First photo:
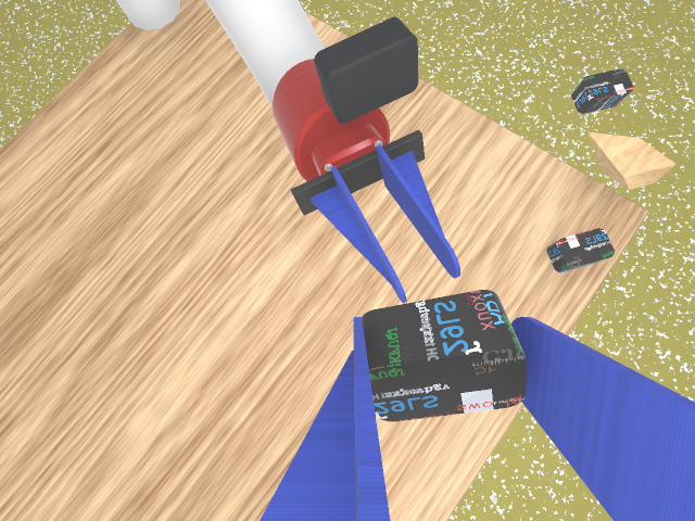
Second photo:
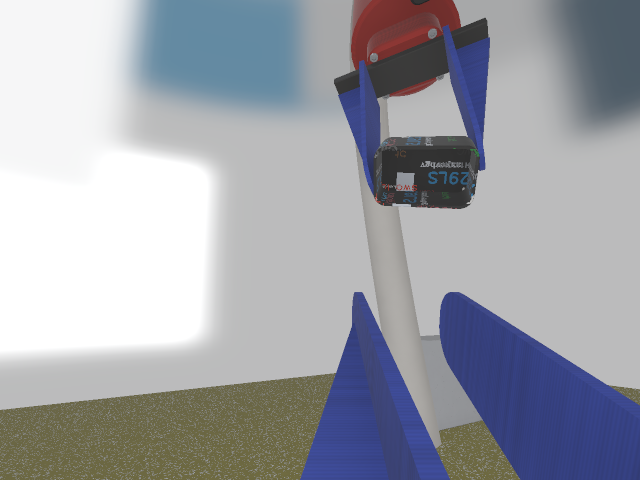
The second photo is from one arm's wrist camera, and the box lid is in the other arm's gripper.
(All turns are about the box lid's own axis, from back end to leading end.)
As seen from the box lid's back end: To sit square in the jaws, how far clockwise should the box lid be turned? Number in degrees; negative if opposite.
16
